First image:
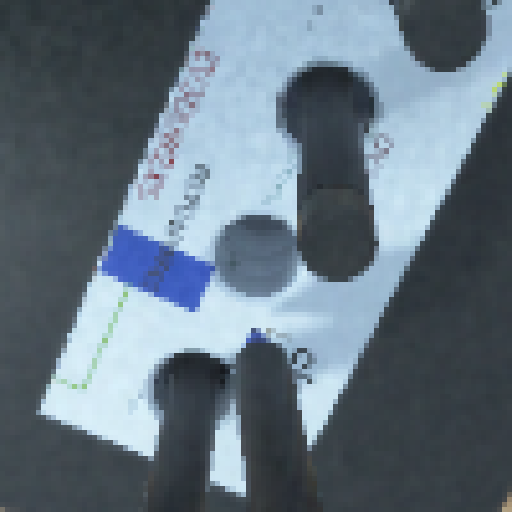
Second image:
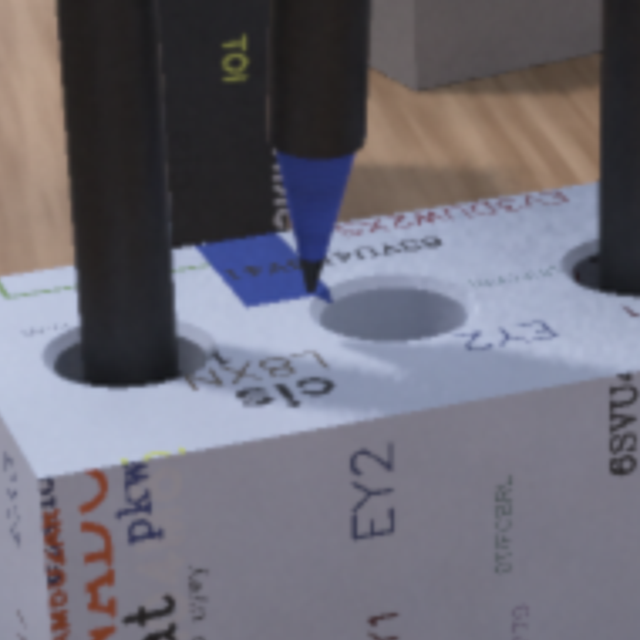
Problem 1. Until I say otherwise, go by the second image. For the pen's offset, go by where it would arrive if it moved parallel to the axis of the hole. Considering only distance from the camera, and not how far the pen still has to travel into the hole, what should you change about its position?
Move it farther from the camera

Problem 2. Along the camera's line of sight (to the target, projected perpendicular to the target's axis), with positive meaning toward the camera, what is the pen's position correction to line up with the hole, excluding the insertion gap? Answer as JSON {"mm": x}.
{"mm": -6.3}

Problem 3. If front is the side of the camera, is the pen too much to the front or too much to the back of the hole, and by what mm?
Too much to the front, 6.3 mm.

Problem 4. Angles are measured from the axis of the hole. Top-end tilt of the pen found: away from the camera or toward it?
The top end is tilted 4° toward the camera.

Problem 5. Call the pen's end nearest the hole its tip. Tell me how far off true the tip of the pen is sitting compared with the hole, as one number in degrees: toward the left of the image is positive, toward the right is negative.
4°

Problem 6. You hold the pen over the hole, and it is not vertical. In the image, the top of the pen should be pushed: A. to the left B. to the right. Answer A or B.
A

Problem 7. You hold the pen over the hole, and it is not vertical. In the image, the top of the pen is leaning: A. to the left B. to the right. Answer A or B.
B

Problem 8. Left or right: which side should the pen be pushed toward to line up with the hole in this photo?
right
